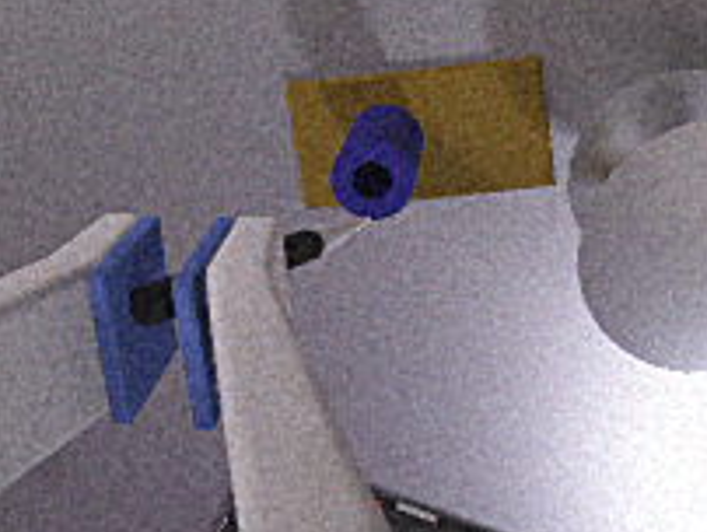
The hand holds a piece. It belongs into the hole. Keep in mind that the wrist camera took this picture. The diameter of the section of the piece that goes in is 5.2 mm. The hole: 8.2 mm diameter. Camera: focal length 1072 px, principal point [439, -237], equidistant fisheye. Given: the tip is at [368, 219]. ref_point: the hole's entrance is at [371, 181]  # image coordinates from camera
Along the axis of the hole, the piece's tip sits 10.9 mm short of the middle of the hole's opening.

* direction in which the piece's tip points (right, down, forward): [0.29, 0.25, 0.93]
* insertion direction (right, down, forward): [0.05, 0.06, 1.00]
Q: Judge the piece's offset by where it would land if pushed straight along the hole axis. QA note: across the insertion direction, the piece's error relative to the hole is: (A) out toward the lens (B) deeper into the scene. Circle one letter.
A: B
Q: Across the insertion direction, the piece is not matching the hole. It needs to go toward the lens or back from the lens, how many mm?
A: Toward the lens, 4 mm.
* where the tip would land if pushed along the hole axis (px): [374, 200]
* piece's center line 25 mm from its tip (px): [315, 241]
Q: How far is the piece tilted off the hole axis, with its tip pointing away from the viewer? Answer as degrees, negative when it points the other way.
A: 6.6
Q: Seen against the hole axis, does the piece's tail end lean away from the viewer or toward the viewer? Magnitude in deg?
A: 6.6 deg toward
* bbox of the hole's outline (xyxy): [350, 161, 393, 200]
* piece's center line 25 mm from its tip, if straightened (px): [351, 272]
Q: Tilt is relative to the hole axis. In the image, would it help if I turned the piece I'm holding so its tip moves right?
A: No
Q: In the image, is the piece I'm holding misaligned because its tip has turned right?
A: Yes
